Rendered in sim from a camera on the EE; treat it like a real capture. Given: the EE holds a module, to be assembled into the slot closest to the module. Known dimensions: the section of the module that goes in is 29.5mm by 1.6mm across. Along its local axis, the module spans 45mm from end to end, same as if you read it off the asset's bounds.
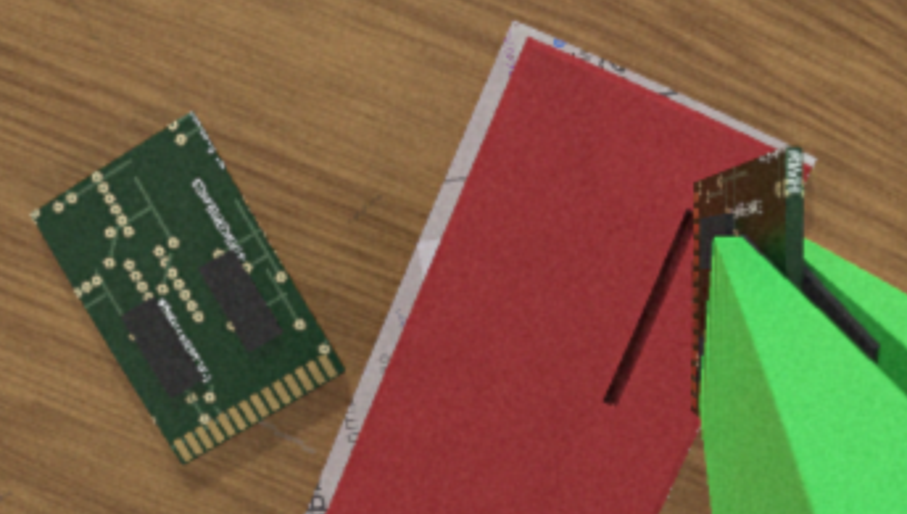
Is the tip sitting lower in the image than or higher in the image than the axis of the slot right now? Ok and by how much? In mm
Higher, 2.9 mm

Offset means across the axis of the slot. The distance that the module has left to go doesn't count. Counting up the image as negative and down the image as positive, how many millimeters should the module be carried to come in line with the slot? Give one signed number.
+2.9 mm

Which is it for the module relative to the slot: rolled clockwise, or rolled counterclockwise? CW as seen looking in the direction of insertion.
Counterclockwise

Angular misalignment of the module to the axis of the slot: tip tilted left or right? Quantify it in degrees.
Right, 2°
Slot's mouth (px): [652, 308]
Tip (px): [698, 297]
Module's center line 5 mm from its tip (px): [705, 298]
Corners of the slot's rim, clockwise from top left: [686, 207], [701, 214], [616, 408], [601, 402]
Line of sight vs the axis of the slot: 12°
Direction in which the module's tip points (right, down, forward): [0.05, -0.05, 1.00]
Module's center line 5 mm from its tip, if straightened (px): [707, 301]
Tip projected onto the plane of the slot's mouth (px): [676, 287]
